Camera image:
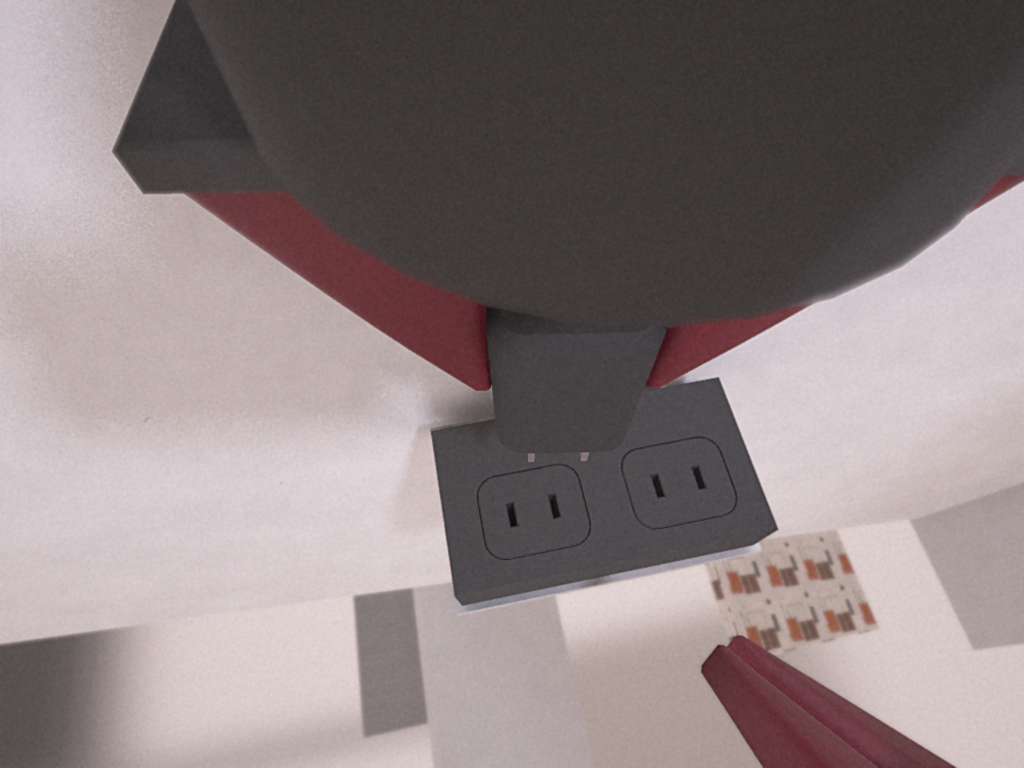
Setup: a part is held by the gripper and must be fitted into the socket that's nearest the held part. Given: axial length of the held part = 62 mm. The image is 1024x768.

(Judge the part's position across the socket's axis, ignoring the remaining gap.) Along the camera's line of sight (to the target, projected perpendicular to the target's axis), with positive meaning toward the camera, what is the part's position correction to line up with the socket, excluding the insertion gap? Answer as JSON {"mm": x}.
{"mm": 6.1}

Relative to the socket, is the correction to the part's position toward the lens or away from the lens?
Toward the lens

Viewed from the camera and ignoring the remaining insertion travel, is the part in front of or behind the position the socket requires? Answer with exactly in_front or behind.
behind

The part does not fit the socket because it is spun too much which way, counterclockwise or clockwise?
clockwise

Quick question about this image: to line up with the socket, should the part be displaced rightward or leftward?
It should be displaced leftward.

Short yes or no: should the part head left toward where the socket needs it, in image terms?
Yes

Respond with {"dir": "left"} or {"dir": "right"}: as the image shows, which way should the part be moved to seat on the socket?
{"dir": "left"}
